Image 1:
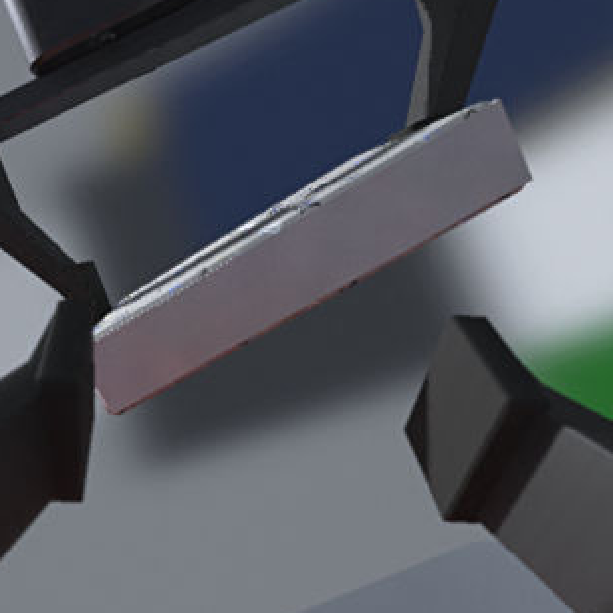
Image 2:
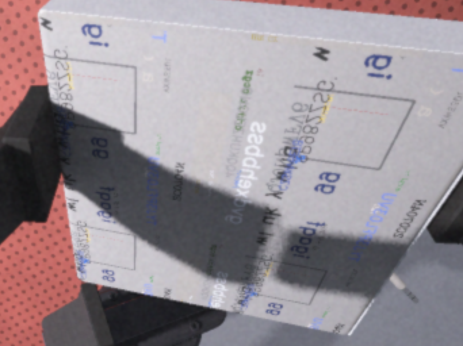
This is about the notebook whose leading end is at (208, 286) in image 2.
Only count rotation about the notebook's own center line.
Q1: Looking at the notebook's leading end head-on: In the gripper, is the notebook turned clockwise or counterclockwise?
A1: Counterclockwise
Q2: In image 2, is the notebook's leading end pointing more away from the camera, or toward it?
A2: Away
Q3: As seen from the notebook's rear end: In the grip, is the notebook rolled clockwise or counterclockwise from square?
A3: Clockwise
